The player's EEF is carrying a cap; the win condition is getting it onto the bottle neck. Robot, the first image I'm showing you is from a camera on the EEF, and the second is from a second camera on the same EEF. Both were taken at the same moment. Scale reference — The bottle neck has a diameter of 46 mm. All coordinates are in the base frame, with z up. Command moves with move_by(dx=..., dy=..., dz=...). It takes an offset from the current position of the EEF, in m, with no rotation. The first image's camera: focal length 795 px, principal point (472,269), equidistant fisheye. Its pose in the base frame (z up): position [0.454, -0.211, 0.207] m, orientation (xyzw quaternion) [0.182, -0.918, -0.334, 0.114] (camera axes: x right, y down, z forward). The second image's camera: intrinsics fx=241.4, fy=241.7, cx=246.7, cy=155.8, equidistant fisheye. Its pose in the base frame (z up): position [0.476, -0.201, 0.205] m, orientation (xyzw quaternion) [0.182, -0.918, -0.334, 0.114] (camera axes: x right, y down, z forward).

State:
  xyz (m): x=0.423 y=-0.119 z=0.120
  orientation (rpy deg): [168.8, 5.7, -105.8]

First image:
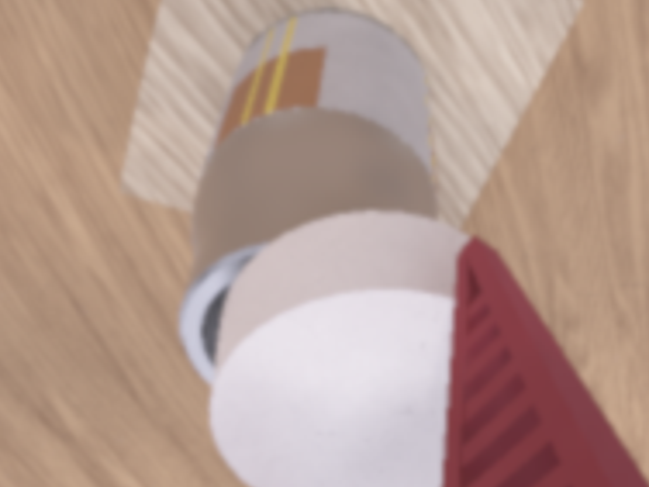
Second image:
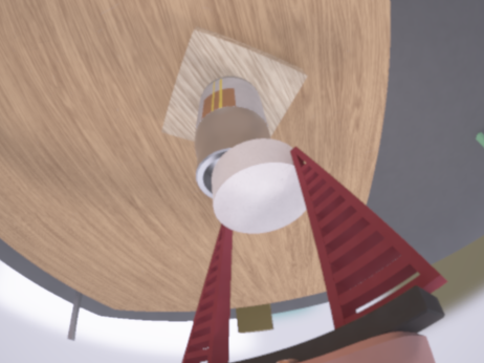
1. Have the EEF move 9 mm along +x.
move_by(dx=0.009, dy=0.000, dz=0.000)
